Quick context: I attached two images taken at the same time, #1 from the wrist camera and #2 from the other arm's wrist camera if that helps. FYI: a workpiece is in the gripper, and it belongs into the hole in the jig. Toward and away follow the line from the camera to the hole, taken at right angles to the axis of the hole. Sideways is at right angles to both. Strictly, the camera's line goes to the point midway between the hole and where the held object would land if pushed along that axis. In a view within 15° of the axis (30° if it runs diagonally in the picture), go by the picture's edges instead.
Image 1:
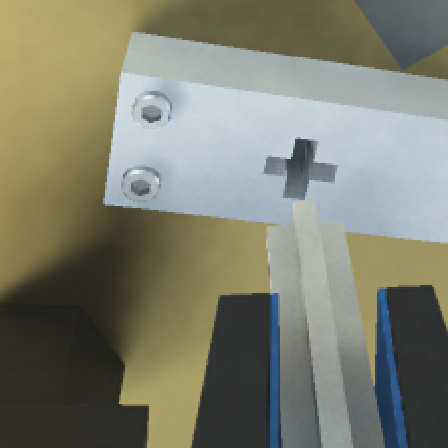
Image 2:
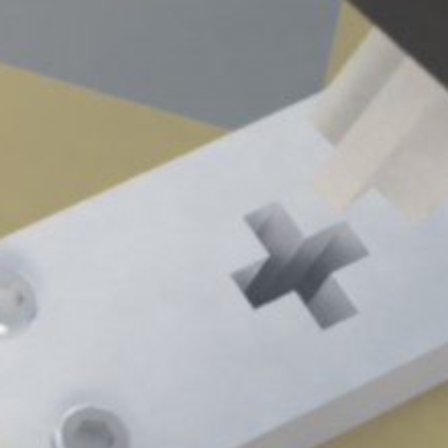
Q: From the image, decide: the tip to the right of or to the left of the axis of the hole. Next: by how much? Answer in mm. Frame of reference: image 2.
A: left, 0.2 mm
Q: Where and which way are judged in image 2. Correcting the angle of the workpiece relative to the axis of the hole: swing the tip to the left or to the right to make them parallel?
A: right
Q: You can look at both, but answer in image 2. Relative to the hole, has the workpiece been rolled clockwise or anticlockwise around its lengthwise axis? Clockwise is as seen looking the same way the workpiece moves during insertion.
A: anticlockwise
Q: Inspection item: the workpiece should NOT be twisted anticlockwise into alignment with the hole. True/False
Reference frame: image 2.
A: True
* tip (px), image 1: [304, 229]
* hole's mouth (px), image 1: [300, 169]
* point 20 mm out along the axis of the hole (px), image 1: [305, 242]
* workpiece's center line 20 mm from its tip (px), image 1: [316, 322]
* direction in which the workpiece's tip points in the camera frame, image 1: [-0.18, -0.49, 0.85]
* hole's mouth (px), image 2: [300, 264]
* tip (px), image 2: [369, 164]
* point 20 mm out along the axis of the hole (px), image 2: [385, 146]
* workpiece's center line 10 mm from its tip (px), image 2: [424, 98]
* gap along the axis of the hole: 17.0 mm
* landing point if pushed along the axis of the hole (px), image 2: [298, 263]
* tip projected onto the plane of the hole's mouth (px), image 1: [300, 168]
